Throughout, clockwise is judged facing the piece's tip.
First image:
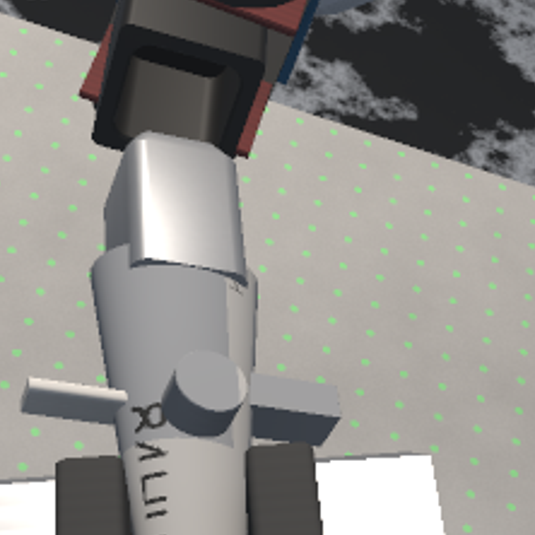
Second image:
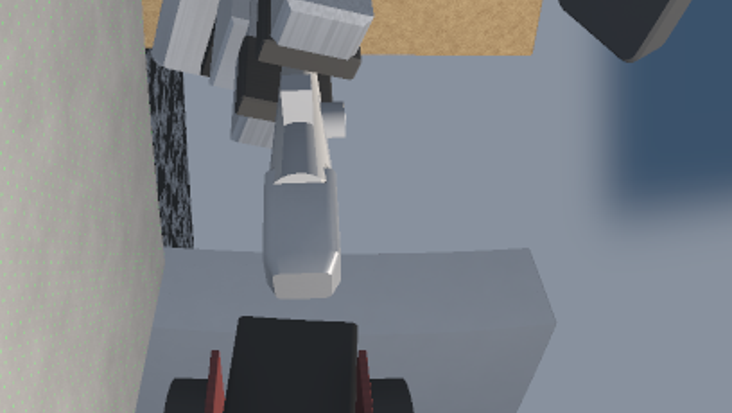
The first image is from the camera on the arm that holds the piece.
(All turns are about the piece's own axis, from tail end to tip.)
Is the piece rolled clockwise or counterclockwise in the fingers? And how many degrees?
20° counterclockwise

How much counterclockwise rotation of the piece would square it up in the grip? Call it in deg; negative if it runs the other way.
-20
